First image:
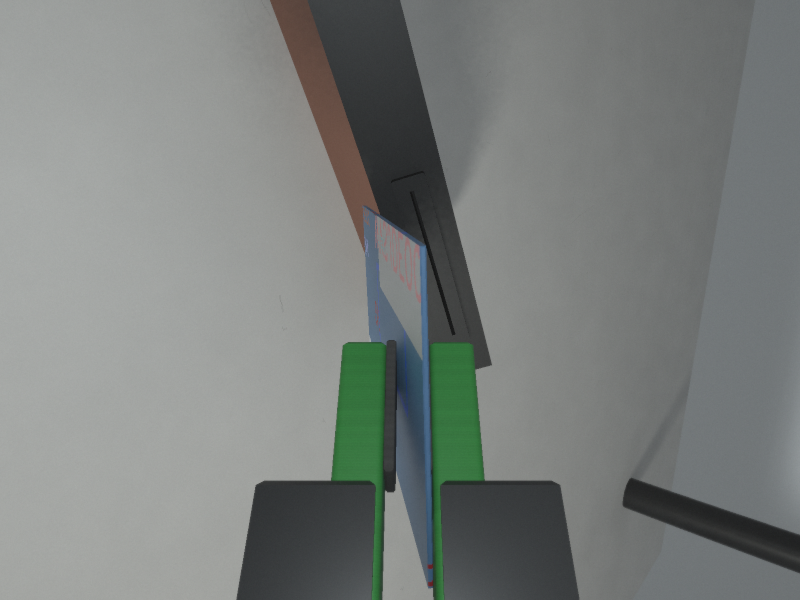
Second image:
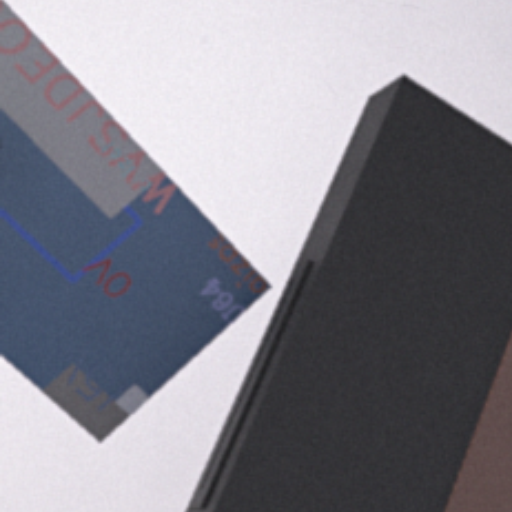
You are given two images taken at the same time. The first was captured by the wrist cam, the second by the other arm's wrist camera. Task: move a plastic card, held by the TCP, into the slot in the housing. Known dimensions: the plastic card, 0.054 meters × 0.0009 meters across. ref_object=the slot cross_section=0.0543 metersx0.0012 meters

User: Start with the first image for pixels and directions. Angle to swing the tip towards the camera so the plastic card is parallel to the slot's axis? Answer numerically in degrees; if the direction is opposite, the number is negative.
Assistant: 19
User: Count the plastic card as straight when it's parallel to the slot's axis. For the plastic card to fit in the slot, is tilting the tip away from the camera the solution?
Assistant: No
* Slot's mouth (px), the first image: [434, 269]
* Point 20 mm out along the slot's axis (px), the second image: [165, 341]
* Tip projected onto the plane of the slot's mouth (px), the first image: [367, 281]
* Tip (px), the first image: [368, 296]
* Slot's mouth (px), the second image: [248, 381]
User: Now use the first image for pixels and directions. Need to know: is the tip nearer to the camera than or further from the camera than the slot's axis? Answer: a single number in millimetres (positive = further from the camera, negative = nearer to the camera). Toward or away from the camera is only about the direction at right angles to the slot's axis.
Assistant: 1
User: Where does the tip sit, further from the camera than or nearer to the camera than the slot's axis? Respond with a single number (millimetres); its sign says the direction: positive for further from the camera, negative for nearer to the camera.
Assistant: 1
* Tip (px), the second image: [188, 363]
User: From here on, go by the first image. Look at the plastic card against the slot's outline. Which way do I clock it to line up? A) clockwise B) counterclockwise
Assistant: B
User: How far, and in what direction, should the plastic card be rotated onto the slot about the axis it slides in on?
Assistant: 17 degrees counterclockwise
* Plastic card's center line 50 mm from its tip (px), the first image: [392, 351]
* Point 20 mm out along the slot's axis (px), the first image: [443, 304]
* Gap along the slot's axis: 9 mm
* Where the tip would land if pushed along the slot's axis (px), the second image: [223, 379]
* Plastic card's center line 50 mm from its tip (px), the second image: [23, 203]
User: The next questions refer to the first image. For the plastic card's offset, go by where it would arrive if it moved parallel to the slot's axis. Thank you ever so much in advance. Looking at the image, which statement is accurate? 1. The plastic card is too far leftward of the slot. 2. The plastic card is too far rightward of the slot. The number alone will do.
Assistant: 1
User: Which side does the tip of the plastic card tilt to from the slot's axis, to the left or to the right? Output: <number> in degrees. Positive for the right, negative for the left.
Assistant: -7
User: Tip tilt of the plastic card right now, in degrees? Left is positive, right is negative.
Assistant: +7°
